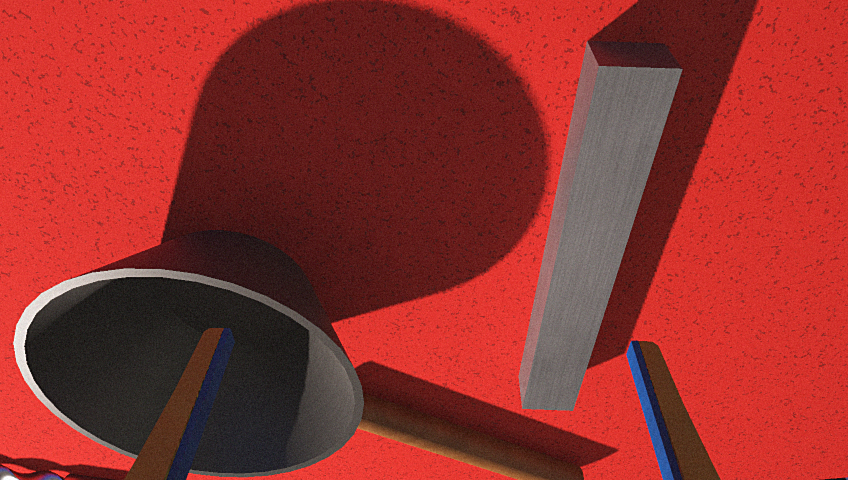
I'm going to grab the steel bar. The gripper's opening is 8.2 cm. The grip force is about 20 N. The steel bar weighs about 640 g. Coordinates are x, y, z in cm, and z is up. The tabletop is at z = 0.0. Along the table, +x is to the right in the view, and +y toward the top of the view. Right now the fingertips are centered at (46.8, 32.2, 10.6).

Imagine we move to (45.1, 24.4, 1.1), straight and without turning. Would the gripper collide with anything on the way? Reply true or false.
true

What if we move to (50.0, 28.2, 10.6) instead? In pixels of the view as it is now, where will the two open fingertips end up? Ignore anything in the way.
(394, 441) and (723, 452)

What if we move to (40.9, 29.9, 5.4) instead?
(101, 248) and (371, 256)
